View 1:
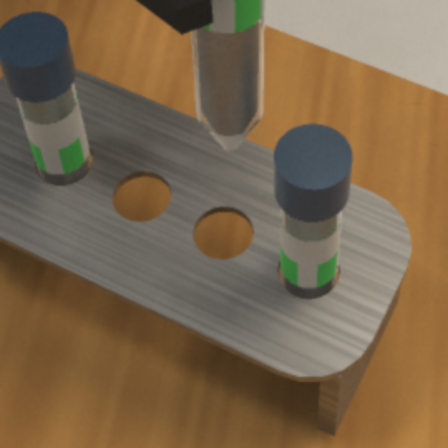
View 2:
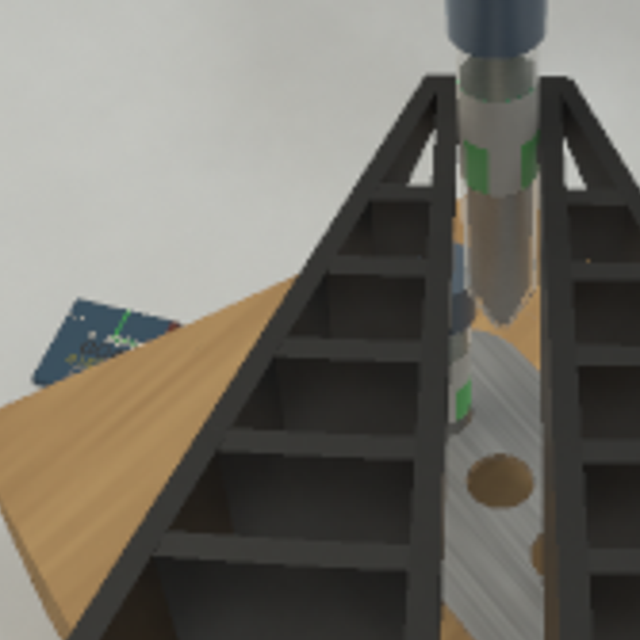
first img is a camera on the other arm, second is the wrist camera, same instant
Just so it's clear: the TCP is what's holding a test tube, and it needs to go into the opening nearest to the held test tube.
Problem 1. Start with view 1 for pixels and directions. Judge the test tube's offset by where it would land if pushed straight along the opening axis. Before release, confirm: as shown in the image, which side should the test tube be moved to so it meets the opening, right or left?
Left
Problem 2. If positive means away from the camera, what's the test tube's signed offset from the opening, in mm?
-3.7 mm
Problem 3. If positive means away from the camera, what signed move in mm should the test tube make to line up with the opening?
+3.7 mm
